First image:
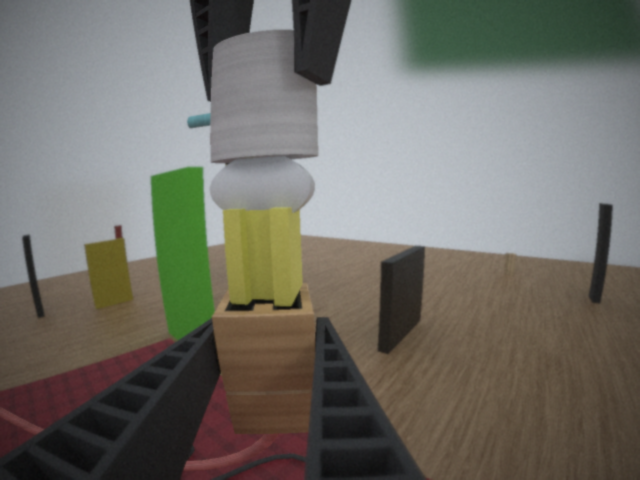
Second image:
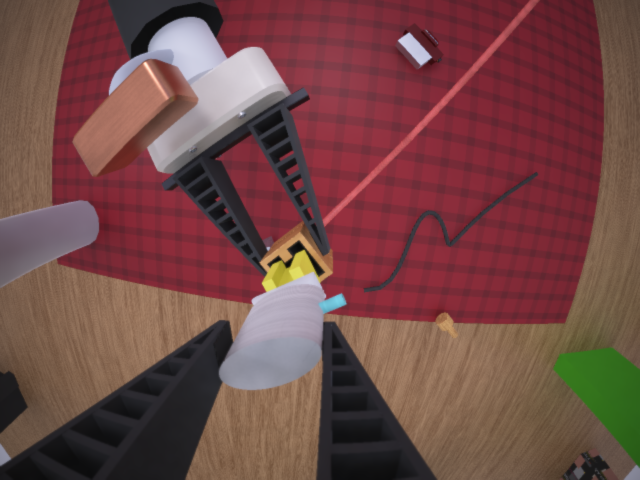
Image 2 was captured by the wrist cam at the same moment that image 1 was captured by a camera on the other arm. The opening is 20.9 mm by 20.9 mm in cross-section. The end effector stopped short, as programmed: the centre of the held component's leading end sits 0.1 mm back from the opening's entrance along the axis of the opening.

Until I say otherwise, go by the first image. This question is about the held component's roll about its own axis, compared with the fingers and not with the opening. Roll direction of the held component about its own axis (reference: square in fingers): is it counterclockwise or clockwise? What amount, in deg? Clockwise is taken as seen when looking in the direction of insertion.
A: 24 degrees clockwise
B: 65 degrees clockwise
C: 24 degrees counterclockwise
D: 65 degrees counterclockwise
C

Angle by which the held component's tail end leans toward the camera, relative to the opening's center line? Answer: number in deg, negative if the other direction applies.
0

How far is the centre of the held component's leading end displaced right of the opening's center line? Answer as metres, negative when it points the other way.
0.0012

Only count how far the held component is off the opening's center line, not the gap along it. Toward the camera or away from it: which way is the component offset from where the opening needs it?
Away

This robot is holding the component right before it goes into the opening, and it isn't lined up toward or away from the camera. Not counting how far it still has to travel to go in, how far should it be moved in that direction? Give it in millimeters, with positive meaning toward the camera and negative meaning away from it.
+1.9 mm

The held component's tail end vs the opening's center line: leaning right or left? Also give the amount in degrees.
0 degrees

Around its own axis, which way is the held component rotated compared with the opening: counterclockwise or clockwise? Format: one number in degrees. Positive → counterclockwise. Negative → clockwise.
-12

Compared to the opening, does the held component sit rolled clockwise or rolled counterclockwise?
clockwise
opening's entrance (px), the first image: (265, 297)
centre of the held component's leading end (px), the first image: (268, 294)
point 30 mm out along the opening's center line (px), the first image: (259, 203)
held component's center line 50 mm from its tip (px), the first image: (262, 138)
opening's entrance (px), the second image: (295, 268)
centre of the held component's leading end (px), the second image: (296, 272)
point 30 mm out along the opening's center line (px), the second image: (288, 289)
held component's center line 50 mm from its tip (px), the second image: (283, 314)
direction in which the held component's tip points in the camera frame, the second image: [0.04, -0.23, 0.97]
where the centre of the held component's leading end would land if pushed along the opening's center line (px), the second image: (296, 272)
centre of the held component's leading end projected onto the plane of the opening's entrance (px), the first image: (268, 295)

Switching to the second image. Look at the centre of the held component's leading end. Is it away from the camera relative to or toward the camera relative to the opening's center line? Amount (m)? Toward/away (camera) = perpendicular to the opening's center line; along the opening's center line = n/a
away, 0.0019 m

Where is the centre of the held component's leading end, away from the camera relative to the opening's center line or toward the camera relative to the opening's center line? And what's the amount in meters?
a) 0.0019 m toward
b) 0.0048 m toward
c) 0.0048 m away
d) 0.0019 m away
d

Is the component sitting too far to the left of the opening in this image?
No

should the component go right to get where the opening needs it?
no
